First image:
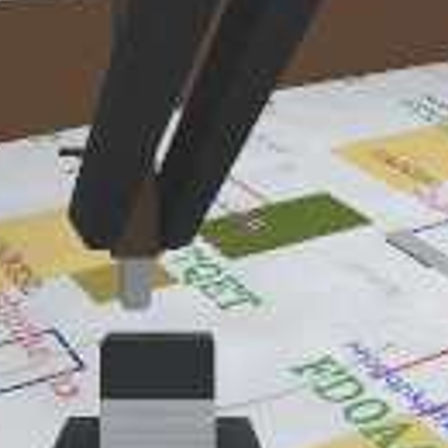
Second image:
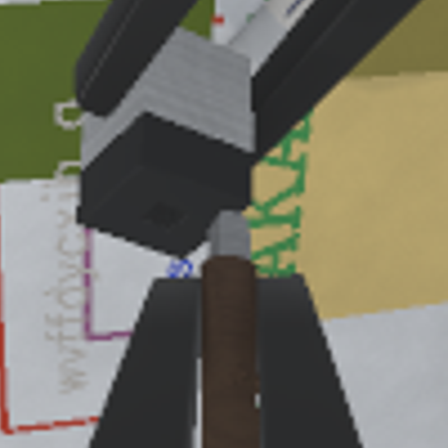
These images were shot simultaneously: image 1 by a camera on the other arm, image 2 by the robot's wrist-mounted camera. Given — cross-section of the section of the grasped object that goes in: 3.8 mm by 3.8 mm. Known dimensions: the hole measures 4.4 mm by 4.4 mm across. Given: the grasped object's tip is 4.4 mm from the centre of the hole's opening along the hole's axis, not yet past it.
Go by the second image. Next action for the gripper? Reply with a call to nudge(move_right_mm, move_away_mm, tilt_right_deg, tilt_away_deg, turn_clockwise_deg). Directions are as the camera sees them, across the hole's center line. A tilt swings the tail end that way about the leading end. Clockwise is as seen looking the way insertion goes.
nudge(-7.8, 6.7, 0, 0, 13)

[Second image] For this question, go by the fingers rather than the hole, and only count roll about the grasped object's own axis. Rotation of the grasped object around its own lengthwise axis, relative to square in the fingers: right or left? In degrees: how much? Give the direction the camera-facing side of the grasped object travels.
Hard to tell from this view: somewhere between 20 degrees left and 38 degrees right. A closer look or another angle would help.

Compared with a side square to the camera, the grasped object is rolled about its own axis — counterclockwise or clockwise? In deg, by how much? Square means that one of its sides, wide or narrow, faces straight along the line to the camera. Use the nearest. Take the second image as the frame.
Hard to tell from this view: somewhere between 47 degrees clockwise and 15 degrees counterclockwise. I'd look again from closer, or from another side.

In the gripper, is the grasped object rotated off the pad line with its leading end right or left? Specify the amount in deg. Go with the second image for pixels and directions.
0 degrees

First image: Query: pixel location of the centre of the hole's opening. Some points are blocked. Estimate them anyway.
(158, 335)

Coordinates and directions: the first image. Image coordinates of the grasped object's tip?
(135, 310)

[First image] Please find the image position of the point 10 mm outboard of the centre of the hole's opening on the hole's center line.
(158, 267)

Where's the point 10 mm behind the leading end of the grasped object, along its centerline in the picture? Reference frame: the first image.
(135, 237)

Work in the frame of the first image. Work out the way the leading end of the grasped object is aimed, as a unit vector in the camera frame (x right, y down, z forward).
[0.00, 1.00, 0.03]

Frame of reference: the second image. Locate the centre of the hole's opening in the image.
(163, 216)

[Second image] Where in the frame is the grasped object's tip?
(228, 216)

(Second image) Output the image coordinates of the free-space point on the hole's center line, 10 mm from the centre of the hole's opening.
(162, 285)

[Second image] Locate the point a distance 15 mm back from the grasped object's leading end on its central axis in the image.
(229, 328)

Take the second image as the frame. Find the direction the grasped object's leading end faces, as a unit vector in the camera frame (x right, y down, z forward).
[-0.01, -0.79, 0.61]

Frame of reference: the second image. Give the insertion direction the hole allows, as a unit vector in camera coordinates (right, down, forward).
[-0.01, -0.79, 0.61]

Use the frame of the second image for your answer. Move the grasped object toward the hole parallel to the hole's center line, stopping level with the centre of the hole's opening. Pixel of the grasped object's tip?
(228, 186)

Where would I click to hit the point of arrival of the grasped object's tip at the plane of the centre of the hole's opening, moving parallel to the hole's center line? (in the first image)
(135, 342)

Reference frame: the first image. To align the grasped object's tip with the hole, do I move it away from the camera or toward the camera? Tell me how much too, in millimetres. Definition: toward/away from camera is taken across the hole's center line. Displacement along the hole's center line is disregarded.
9.8 mm away

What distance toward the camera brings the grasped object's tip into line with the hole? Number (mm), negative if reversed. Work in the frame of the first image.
-9.8
